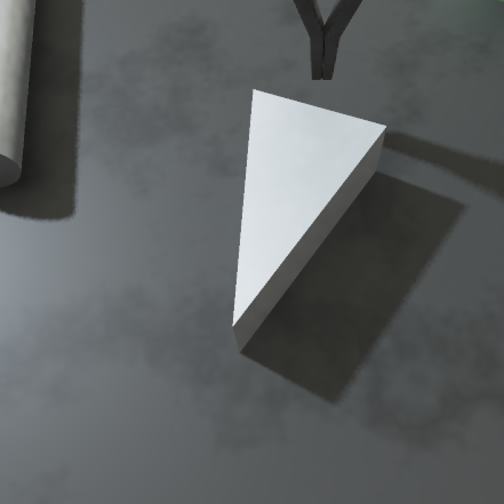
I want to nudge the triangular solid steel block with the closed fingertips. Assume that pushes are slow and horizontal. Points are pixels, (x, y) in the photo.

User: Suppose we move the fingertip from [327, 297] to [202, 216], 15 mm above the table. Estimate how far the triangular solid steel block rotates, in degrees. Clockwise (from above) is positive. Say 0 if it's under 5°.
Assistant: 50
